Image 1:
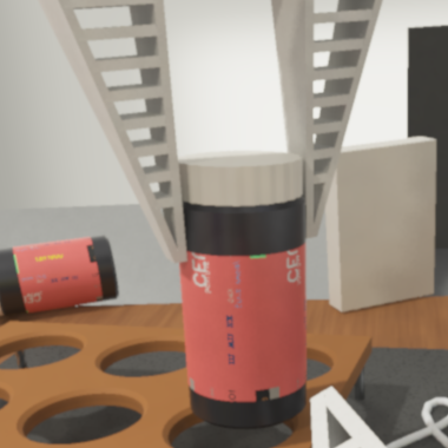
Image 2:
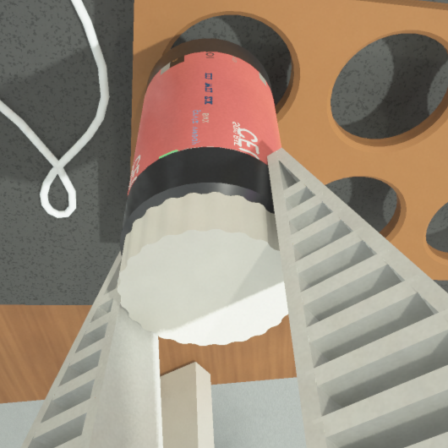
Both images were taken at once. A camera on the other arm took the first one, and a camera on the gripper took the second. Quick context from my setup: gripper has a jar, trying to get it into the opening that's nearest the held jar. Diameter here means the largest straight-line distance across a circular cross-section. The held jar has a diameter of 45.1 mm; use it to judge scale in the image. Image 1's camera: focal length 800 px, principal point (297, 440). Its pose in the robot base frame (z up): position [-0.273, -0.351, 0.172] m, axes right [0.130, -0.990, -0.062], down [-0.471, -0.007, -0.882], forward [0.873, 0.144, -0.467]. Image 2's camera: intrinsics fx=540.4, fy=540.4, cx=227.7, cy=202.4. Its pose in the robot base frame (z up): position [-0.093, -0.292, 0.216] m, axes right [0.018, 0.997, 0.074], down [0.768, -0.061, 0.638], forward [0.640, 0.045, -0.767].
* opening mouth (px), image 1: (230, 425)
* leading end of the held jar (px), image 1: (248, 406)
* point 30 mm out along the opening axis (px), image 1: (222, 354)
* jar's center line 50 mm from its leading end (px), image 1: (243, 279)
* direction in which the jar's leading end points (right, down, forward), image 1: [0.01, 0.89, 0.45]
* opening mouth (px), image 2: (229, 82)
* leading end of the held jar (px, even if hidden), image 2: (209, 94)
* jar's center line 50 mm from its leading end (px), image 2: (209, 181)
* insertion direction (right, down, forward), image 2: [-0.07, -0.64, 0.77]
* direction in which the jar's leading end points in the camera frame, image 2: [-0.03, -0.66, 0.75]
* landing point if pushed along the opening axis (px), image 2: (208, 84)
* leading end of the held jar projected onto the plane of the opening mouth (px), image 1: (250, 424)
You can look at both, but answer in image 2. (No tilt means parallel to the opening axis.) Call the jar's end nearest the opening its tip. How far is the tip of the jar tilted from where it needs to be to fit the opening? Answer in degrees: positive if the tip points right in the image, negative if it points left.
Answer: +3°
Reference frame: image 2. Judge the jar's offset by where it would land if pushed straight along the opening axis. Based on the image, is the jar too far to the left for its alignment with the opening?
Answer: Yes
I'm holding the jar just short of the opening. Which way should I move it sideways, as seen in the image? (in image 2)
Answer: Right.
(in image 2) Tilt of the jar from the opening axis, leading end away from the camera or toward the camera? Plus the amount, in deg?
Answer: toward, 1 deg
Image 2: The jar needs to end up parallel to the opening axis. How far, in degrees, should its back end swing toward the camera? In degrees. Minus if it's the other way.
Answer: +1
